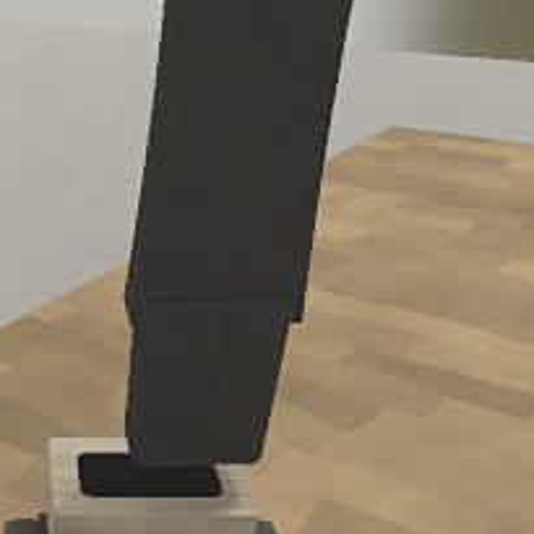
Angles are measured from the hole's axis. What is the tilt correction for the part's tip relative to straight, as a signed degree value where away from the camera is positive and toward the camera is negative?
-4.2°

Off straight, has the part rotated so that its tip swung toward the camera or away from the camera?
Away from the camera

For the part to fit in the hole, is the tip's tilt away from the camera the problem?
Yes

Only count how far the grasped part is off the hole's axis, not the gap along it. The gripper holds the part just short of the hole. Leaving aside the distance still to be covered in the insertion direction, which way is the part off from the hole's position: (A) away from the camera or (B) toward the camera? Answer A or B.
A

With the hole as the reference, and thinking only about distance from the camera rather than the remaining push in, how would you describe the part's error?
Further from the camera than the target

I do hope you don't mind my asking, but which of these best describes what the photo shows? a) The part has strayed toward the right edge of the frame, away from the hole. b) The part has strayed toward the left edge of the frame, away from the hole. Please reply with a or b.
a

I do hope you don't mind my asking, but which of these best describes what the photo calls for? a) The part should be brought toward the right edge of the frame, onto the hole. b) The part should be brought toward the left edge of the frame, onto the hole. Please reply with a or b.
b
